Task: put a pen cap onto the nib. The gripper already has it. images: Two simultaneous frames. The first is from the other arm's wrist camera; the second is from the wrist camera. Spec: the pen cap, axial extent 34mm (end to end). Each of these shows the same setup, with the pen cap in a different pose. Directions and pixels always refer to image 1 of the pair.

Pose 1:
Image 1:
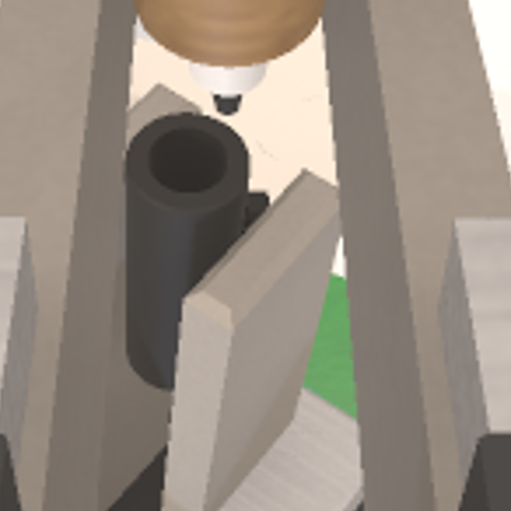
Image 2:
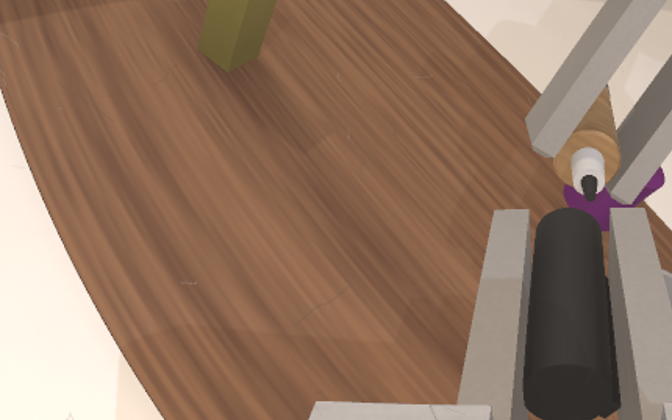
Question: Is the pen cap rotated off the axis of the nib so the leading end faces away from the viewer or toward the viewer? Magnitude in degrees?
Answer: 2 degrees away
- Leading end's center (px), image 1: (188, 159)
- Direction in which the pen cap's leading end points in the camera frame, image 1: [0.04, -0.70, -0.72]

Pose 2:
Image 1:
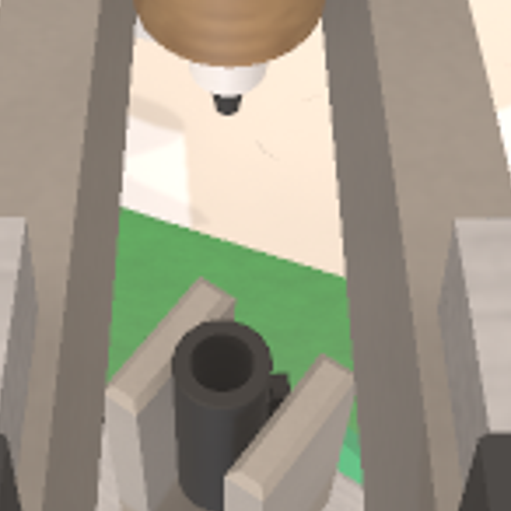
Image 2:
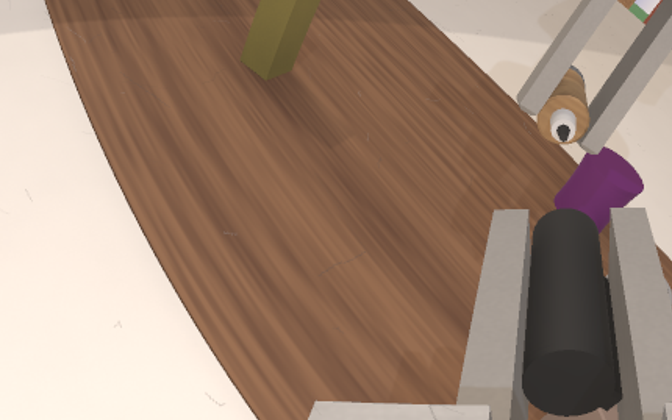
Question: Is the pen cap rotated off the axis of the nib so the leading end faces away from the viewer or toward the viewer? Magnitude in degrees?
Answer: 0 degrees
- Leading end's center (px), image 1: (222, 362)
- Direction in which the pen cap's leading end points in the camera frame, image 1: [-0.01, -0.67, -0.74]

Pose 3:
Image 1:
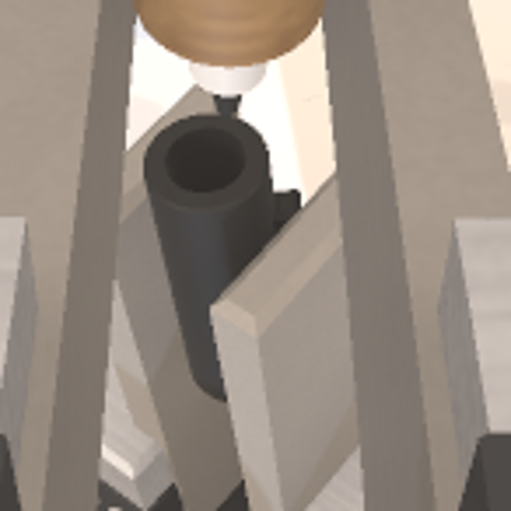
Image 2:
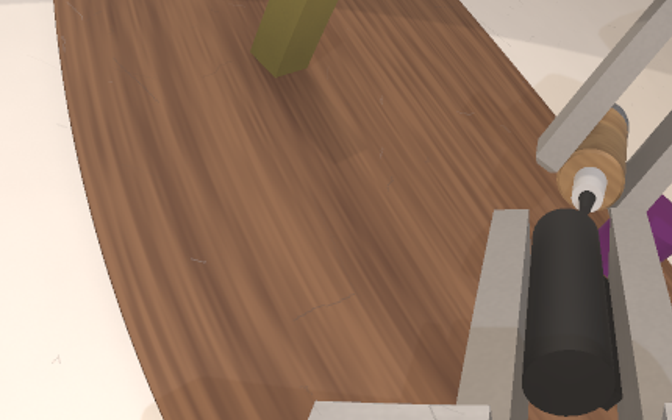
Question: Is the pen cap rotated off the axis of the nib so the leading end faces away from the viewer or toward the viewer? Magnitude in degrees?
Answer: 4 degrees away
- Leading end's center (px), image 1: (205, 159)
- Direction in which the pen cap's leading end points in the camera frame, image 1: [-0.12, -0.72, -0.69]

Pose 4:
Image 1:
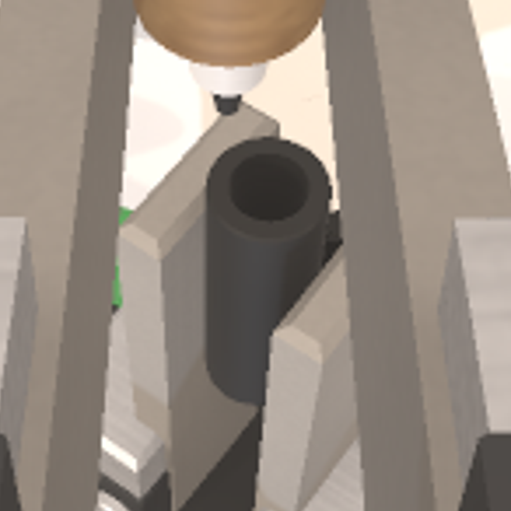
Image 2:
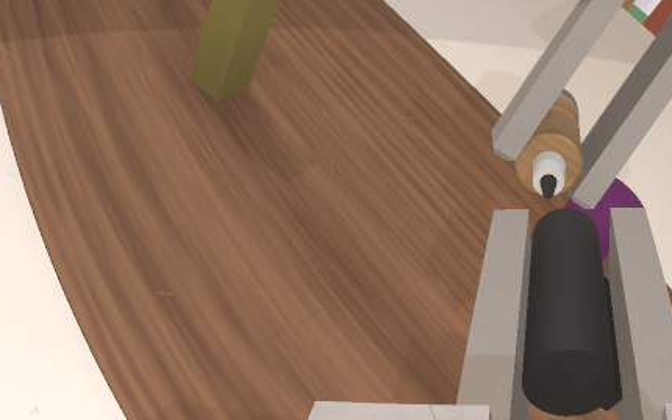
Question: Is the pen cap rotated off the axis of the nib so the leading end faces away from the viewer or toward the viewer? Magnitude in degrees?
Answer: 0 degrees
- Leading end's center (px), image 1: (269, 186)
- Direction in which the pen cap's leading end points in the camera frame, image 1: [-0.01, -0.67, -0.74]

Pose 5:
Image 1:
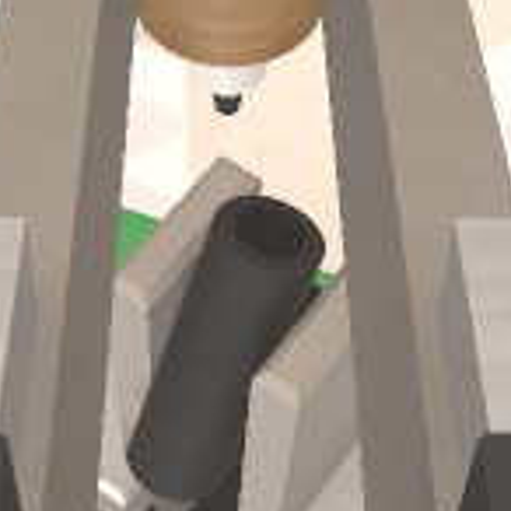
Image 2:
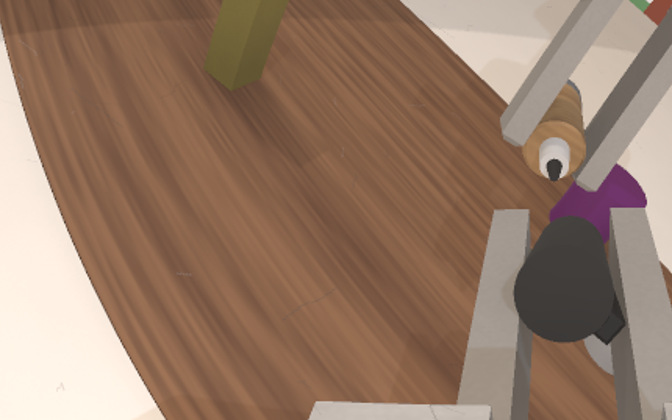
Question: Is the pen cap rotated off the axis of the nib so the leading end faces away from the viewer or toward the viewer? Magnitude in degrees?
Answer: 19 degrees away
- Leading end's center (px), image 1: (270, 231)
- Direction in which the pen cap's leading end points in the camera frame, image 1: [0.26, -0.84, -0.48]

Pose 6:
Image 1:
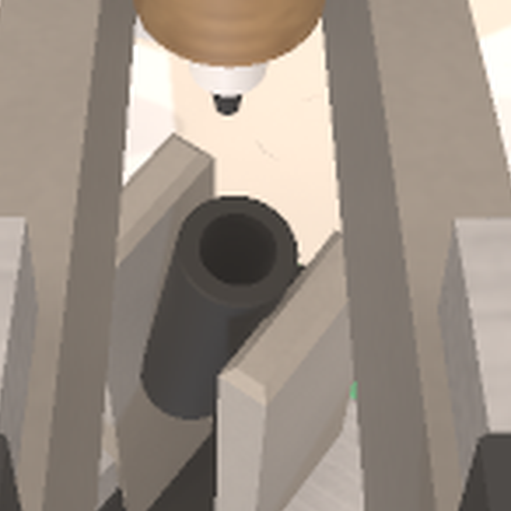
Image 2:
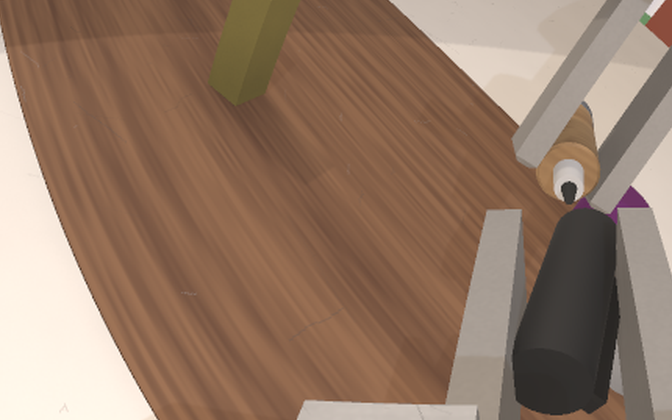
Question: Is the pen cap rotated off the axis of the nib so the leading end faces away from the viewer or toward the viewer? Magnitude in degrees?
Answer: 6 degrees toward
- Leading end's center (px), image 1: (238, 249)
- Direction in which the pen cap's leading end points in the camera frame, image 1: [0.12, -0.58, -0.80]
